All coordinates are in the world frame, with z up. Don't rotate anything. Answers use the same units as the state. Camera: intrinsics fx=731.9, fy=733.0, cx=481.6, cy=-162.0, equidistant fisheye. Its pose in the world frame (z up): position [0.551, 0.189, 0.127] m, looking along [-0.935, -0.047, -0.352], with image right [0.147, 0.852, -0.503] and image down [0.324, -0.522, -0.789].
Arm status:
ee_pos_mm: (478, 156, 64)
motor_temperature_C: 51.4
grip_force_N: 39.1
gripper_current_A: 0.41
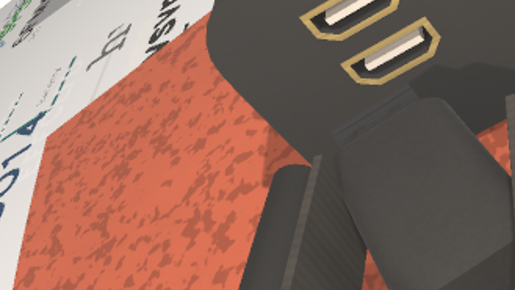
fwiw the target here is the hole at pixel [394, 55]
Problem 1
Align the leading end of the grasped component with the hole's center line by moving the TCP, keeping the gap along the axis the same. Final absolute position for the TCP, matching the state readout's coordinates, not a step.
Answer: (478, 160, 64)
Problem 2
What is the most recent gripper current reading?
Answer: 0.41 A
